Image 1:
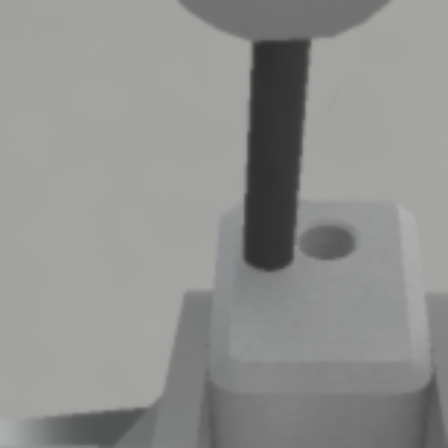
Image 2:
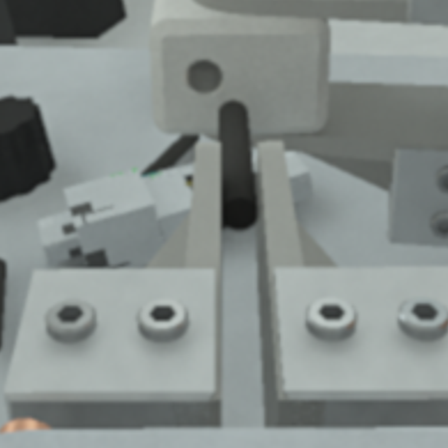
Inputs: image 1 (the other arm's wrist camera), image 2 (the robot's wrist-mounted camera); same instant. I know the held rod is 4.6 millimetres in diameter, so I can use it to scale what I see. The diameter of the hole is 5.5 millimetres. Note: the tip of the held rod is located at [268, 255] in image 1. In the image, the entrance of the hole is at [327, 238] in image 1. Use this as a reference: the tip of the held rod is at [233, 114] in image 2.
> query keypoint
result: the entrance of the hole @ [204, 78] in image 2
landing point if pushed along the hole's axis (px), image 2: [232, 110]
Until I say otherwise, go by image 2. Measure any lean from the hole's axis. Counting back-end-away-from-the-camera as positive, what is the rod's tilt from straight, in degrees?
-3 degrees
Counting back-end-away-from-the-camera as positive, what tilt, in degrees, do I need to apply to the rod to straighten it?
3 degrees
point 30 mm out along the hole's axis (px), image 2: [201, 176]
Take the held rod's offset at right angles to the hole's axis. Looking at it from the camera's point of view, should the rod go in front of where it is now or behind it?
front
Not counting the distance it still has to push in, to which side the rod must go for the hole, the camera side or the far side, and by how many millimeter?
To the camera side, 5.3 mm.
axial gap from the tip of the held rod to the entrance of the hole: 1.3 mm
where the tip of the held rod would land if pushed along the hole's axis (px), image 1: [268, 266]
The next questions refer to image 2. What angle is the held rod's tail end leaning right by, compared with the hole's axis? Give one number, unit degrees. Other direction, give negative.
1
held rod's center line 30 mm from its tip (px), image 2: [239, 206]
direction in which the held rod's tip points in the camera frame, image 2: [0.00, -0.43, 0.90]
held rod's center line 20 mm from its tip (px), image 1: [280, 58]
